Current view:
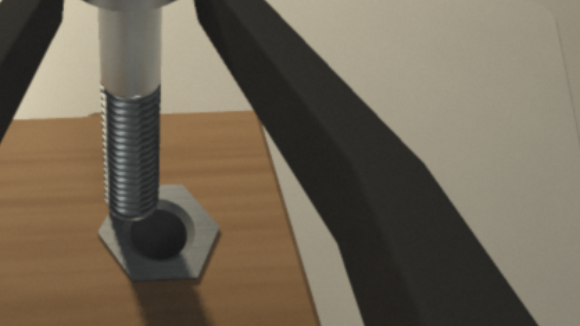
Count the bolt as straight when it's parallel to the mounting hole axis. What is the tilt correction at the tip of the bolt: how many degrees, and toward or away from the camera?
2° away from the camera

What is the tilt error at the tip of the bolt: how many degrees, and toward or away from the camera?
2° toward the camera

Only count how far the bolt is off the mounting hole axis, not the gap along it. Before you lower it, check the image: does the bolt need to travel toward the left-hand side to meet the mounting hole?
No

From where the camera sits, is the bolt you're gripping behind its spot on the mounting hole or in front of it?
Behind

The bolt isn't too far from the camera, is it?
Yes, it is.

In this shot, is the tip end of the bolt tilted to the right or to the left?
It's tilted to the right.

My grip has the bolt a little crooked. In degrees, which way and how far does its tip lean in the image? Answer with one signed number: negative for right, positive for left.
-2°
